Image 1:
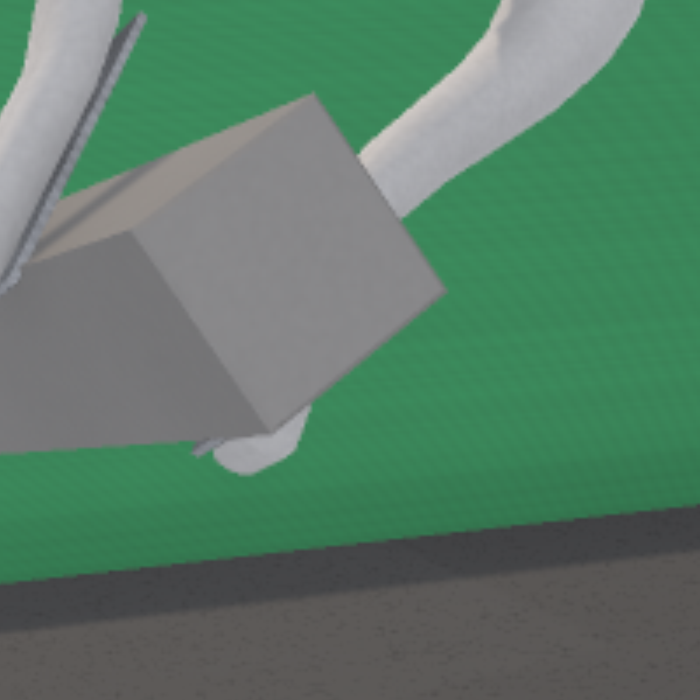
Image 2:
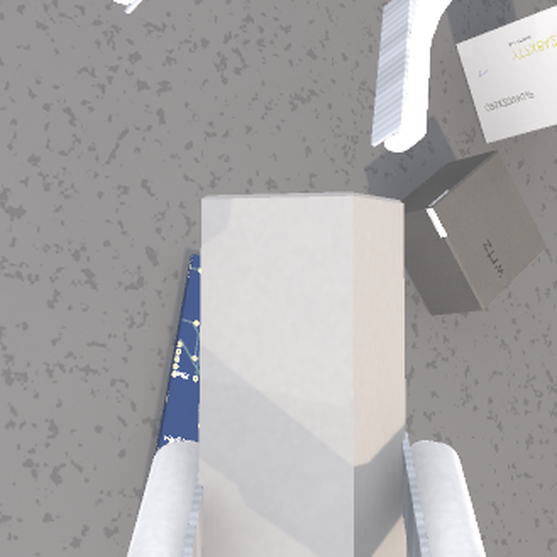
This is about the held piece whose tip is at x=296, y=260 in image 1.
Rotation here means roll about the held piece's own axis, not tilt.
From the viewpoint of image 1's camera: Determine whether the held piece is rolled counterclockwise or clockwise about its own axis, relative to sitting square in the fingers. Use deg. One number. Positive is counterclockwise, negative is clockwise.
-23

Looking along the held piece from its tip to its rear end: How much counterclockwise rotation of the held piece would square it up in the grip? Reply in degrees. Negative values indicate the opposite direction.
23

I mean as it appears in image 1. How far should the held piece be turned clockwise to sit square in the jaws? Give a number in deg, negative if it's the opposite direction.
-23

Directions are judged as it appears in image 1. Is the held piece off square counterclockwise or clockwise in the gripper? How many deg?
clockwise, 23°
